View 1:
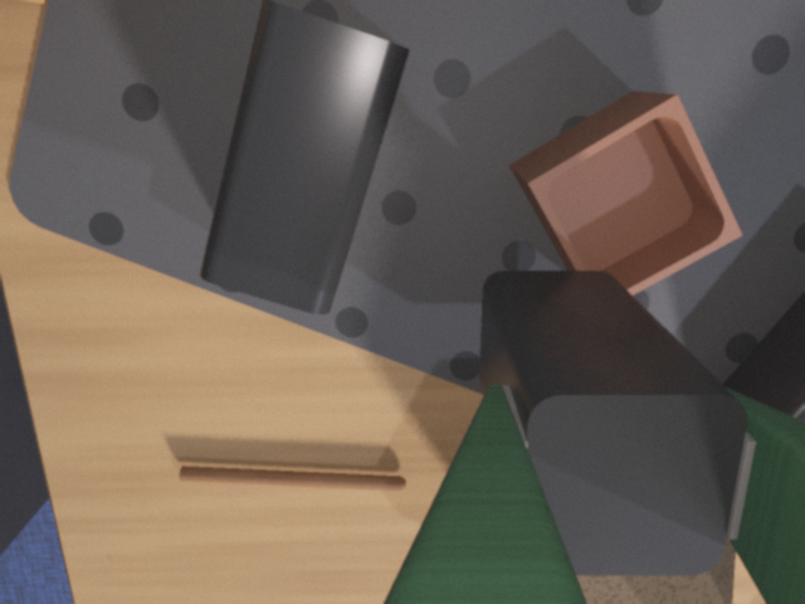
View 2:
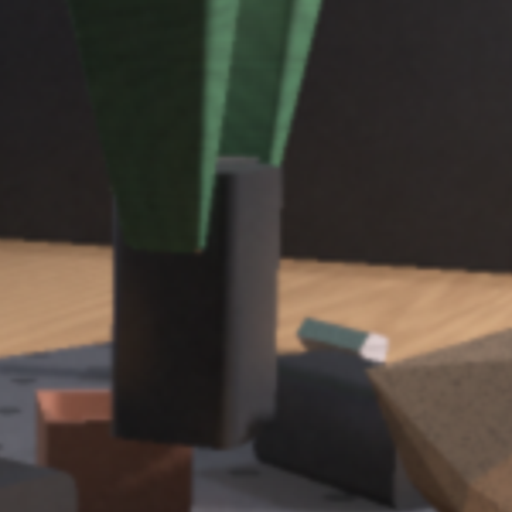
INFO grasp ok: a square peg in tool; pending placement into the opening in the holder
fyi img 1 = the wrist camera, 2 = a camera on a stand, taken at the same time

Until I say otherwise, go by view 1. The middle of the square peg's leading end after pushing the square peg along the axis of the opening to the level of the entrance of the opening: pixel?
(547, 333)
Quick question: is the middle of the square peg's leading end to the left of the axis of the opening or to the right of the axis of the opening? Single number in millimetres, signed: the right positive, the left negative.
-18
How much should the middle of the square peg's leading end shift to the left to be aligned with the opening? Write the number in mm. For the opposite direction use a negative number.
-18
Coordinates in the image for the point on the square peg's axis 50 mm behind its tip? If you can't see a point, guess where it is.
(605, 445)
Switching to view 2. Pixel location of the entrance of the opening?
(112, 404)
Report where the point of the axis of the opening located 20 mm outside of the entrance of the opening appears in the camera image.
(113, 327)
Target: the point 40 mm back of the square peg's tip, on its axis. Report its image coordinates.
(196, 263)
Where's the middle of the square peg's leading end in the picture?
(194, 430)
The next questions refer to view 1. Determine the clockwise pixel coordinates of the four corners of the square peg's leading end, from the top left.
(483, 270), (620, 270), (607, 393), (478, 393)
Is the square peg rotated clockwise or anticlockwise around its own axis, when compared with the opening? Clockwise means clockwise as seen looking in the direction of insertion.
clockwise
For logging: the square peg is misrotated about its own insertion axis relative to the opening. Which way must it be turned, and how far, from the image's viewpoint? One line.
counterclockwise 32 degrees
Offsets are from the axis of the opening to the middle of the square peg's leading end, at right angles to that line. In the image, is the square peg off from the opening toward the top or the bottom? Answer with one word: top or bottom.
bottom
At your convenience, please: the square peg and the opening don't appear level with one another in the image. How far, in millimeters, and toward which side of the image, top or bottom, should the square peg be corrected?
Toward the top, 30 mm
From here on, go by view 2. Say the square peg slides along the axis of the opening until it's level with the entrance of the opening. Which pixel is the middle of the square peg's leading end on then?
(194, 431)
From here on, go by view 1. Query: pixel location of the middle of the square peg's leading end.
(547, 334)
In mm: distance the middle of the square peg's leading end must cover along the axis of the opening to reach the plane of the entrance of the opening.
0 mm
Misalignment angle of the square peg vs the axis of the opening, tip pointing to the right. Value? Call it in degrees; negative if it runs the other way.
0
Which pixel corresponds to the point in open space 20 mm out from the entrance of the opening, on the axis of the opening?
(669, 229)
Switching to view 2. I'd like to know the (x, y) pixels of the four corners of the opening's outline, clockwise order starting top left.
(44, 392), (166, 390), (184, 417), (53, 419)
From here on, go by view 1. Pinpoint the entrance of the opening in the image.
(636, 209)
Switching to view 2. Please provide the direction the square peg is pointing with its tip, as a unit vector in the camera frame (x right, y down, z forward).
[-0.02, 0.98, 0.21]
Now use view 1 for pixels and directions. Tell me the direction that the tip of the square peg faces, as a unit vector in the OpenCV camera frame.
[0.00, -0.32, 0.95]
